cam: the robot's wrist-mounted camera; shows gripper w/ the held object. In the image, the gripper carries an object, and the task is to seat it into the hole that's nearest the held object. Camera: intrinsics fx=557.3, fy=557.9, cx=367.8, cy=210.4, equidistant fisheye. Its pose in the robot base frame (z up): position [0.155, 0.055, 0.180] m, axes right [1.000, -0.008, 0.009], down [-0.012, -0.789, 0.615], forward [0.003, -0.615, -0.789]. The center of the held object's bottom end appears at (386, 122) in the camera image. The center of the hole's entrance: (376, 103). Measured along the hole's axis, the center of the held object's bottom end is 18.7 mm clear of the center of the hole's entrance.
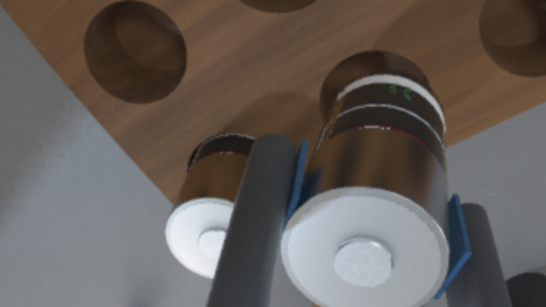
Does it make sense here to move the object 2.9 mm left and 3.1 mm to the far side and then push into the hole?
No. Tilt the object's rear end 6 degrees right and 4 degrees to the far side, pivoting on its tip. Then make that move, and guide it straight in.
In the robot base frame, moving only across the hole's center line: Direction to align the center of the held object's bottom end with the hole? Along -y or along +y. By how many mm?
-y, 3.3 mm
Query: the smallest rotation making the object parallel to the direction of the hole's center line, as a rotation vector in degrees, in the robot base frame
[3, 6, 0]
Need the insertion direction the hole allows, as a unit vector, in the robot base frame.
[0.00, 0.00, -1.00]
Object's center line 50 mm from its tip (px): (369, 226)
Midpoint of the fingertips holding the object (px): (370, 192)
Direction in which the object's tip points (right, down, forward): [0.10, -0.57, 0.82]
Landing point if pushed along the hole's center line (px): (384, 93)
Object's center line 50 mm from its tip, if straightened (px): (395, 238)
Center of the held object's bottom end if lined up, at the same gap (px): (377, 132)
